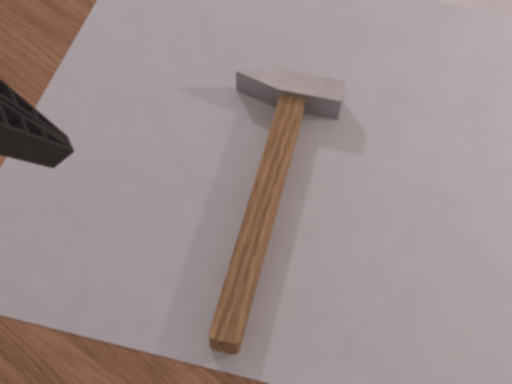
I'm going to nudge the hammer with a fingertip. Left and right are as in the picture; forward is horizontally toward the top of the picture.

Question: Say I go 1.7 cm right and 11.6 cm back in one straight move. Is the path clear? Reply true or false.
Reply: true
